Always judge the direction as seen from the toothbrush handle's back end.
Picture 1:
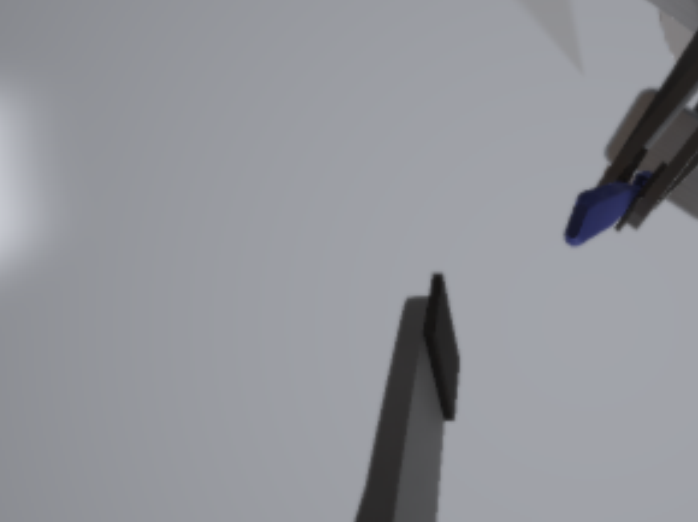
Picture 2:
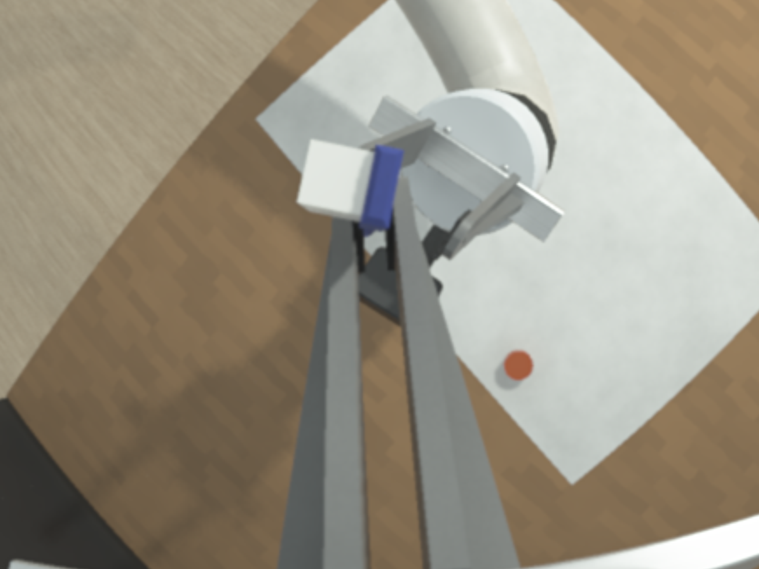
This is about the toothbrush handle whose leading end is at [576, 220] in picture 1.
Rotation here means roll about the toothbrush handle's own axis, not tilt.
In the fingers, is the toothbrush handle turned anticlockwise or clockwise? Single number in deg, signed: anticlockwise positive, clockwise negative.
-15

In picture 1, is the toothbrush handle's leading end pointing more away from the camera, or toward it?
toward
